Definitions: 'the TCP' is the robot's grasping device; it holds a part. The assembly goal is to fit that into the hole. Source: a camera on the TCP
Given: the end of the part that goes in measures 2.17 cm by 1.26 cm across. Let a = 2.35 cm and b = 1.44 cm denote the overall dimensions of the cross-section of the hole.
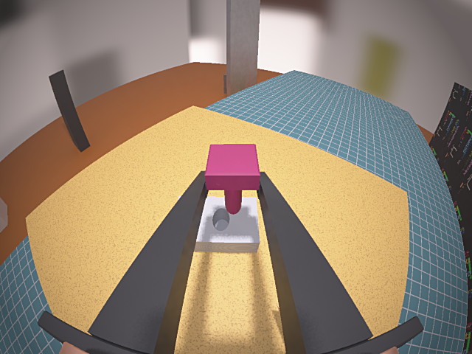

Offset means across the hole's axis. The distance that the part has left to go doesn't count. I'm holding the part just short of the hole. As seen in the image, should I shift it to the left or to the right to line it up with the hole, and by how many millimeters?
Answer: To the left, 10.1 mm

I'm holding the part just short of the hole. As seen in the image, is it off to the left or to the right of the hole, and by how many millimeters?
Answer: To the right, 10.1 mm

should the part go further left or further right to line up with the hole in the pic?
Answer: further left
